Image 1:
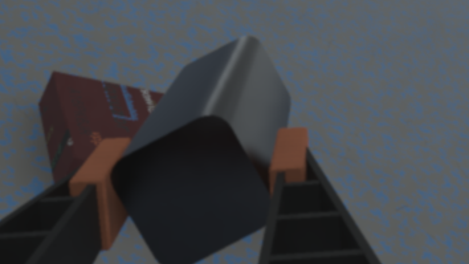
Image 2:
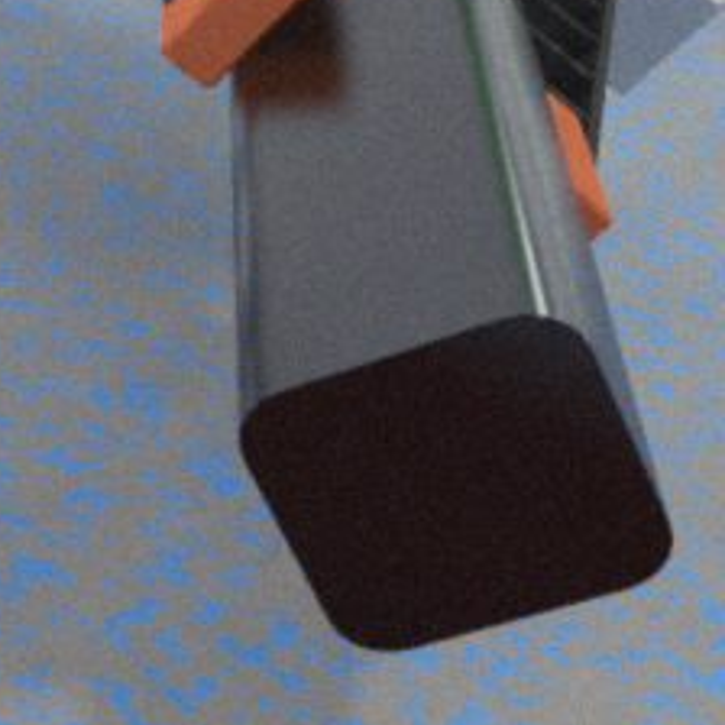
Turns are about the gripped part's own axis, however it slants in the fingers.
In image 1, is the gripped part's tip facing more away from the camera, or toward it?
away
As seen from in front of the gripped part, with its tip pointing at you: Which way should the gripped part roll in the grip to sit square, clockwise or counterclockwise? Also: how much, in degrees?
counterclockwise, 25°
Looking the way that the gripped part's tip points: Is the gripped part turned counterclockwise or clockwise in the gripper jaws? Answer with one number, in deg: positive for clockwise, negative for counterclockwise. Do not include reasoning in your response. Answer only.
-25
